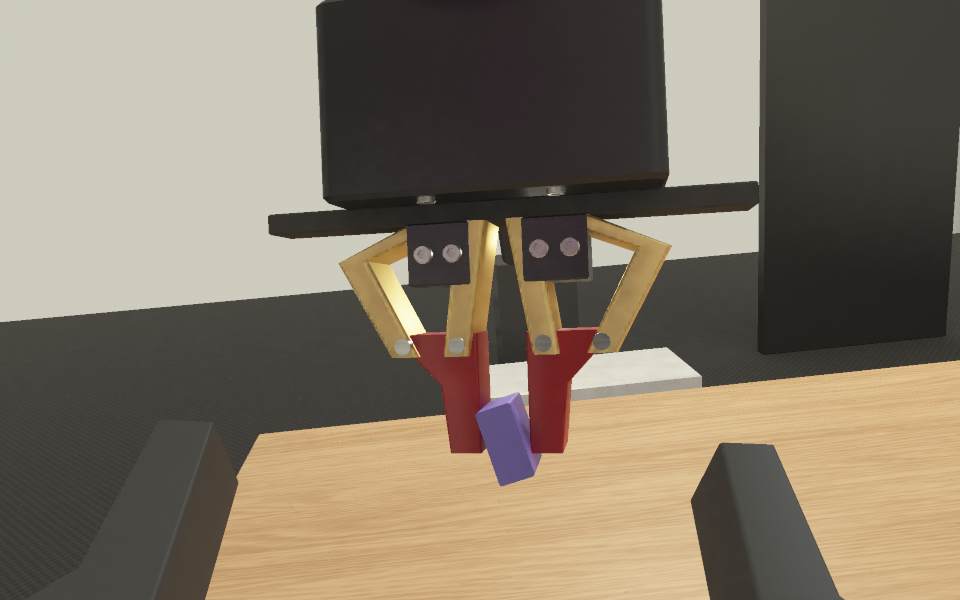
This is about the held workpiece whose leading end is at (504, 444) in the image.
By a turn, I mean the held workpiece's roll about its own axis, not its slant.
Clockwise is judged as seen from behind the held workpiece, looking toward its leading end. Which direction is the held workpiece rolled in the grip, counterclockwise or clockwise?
Clockwise
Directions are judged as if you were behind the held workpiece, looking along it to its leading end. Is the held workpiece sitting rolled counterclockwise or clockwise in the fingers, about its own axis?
Clockwise
